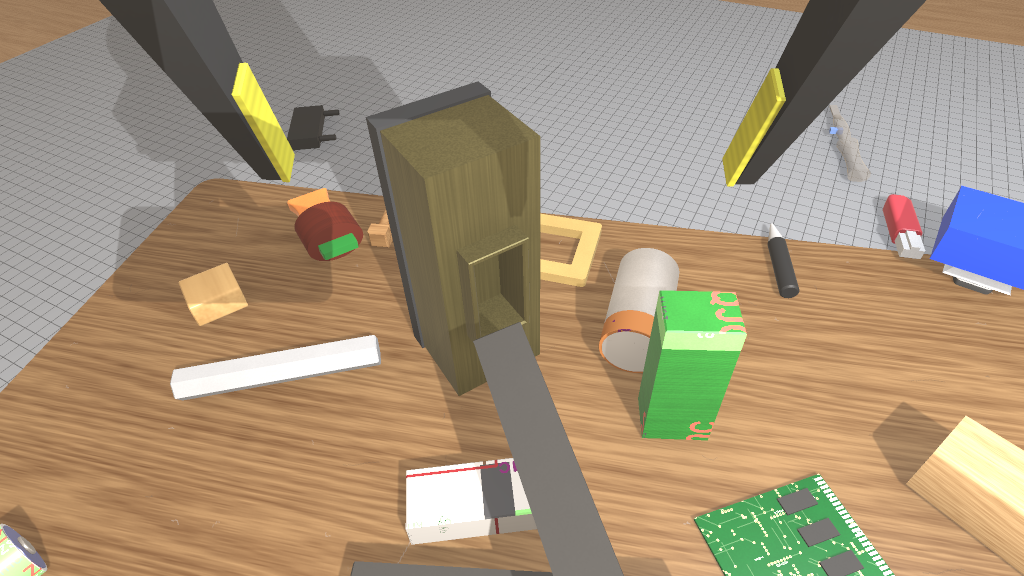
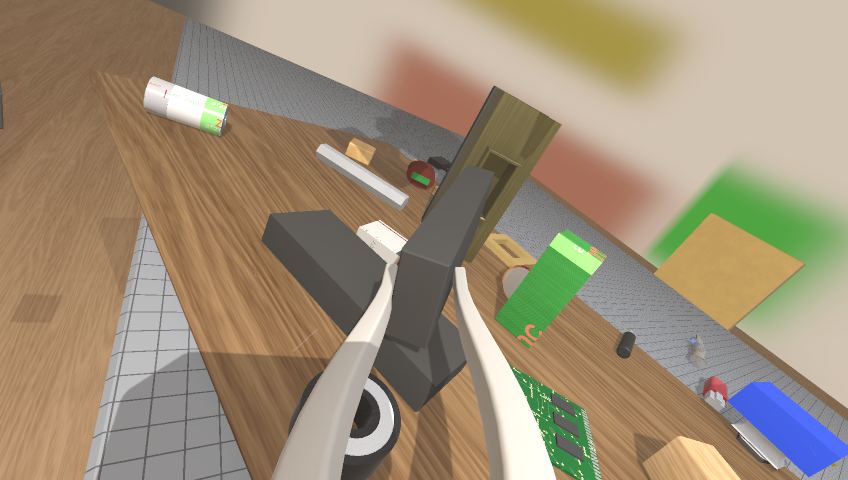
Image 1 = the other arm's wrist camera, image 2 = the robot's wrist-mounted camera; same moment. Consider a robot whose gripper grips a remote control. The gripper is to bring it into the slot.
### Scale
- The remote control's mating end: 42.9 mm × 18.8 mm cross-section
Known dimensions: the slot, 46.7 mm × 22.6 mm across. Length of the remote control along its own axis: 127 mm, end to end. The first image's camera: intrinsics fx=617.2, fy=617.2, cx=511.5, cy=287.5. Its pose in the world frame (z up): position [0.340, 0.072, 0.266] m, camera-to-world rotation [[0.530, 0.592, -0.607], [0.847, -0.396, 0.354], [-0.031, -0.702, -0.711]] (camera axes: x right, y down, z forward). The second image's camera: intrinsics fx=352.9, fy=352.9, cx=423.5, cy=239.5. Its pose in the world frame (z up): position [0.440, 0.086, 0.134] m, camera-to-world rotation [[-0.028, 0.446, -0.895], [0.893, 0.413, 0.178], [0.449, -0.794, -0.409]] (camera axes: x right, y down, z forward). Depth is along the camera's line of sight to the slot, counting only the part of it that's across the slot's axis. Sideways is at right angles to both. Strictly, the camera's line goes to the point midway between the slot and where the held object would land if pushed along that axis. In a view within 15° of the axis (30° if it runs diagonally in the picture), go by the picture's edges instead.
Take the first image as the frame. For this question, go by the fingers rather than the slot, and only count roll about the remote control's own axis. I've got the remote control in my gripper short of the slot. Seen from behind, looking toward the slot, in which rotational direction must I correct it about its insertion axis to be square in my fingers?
Counter-clockwise
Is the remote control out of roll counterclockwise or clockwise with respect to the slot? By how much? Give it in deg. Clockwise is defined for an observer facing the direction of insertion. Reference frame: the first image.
Counterclockwise, 14.5 deg
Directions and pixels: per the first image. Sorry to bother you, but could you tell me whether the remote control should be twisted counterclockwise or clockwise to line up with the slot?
Clockwise
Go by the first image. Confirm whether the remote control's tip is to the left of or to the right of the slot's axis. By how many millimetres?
Left, 13.6 mm
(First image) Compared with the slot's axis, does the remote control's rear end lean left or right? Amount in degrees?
Left, 15.6 deg
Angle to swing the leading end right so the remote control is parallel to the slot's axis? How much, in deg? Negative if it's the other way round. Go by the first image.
-15.6
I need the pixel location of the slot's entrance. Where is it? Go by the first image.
(502, 296)
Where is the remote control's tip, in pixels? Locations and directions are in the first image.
(509, 356)
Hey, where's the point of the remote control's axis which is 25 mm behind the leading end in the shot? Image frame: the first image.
(529, 410)
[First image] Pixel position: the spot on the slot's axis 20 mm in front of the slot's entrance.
(527, 325)
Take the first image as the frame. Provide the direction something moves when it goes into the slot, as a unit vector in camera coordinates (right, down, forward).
[-0.53, -0.59, 0.61]
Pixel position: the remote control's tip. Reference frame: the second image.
(472, 197)
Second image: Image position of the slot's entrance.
(487, 187)
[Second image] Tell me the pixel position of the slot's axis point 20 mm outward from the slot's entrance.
(491, 196)
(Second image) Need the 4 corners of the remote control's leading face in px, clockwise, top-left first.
(468, 165), (493, 172), (476, 227), (453, 219)
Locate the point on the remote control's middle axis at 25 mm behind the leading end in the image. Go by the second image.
(465, 209)
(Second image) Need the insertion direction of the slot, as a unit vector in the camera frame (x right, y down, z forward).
[0.03, -0.45, 0.89]
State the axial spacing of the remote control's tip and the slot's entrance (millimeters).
25.6 mm
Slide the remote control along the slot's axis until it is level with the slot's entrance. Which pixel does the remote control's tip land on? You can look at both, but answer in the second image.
(469, 185)
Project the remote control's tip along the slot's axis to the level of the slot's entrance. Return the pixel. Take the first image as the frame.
(477, 316)
